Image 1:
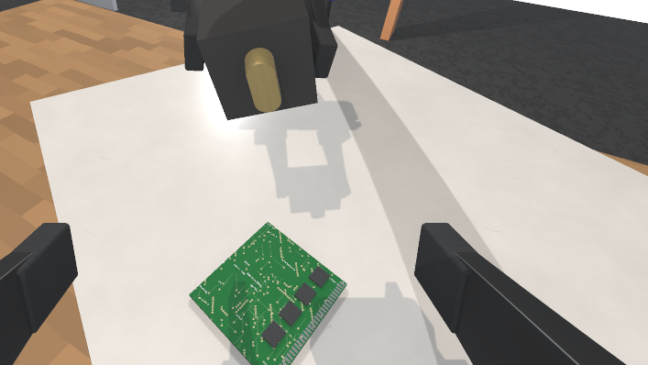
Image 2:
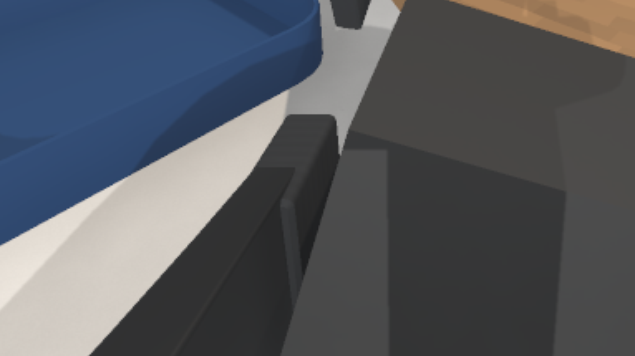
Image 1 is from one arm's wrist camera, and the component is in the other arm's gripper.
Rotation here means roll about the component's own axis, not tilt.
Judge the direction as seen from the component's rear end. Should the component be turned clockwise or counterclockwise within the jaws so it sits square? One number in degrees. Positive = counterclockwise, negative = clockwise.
18.5
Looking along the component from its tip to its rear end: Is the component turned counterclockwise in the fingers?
Yes
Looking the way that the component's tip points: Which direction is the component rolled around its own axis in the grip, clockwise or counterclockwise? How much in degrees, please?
18.5° clockwise
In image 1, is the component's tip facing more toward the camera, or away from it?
Toward
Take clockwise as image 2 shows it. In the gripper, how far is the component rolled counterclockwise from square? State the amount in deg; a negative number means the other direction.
-18.5
